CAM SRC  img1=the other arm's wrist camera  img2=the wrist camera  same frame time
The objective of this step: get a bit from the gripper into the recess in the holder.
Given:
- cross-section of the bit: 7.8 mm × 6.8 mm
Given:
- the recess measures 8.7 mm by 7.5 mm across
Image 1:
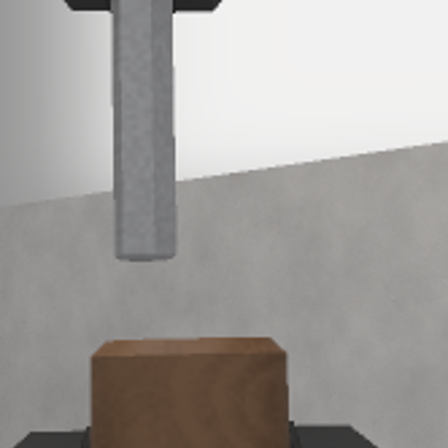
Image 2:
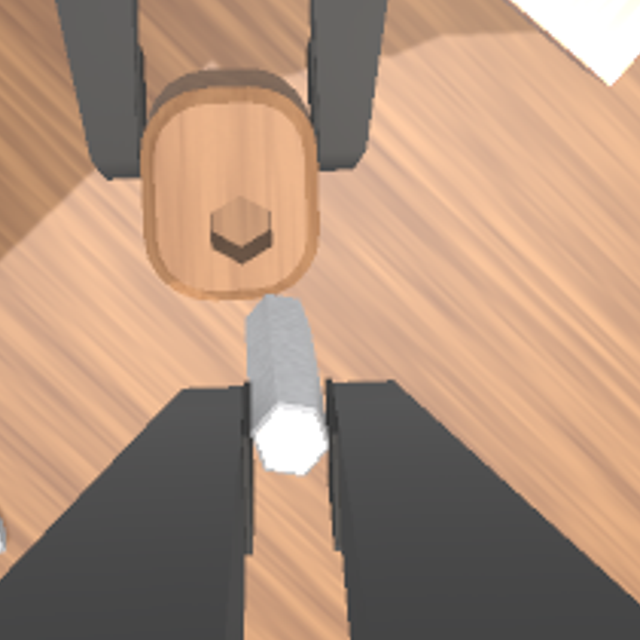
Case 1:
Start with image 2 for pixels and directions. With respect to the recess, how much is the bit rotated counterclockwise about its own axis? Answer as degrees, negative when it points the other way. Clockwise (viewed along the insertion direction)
18

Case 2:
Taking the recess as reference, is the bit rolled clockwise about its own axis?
No

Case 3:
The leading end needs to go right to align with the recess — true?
No

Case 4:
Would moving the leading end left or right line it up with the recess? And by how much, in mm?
Left, 4.1 mm

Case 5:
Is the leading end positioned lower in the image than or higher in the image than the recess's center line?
Lower

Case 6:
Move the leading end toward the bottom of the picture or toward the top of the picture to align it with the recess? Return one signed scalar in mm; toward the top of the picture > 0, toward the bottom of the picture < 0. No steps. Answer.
8.8
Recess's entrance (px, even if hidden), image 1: [178, 341]
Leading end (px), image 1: [145, 259]
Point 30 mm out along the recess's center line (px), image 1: [173, 87]
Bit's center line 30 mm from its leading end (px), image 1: [141, 19]
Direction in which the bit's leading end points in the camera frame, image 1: [0.02, 0.99, -0.12]
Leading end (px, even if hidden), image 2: [277, 323]
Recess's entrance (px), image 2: [241, 230]
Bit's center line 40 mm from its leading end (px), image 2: [290, 440]
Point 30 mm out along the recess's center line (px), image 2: [244, 294]
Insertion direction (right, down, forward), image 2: [-0.05, -0.14, 0.99]
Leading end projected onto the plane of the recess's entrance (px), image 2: [275, 299]
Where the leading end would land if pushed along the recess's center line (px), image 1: [147, 344]

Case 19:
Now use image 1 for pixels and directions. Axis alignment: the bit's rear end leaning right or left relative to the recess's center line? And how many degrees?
0°
